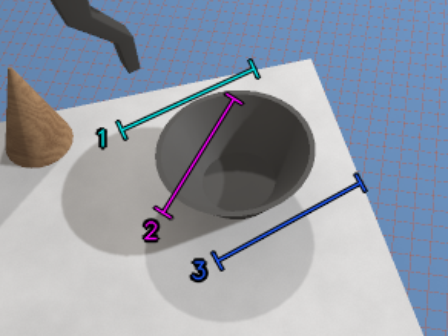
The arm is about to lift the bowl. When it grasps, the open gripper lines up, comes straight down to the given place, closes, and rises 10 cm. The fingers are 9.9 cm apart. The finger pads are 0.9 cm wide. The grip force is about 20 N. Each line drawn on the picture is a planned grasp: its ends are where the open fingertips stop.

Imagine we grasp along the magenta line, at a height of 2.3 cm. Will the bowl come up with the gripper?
Yes
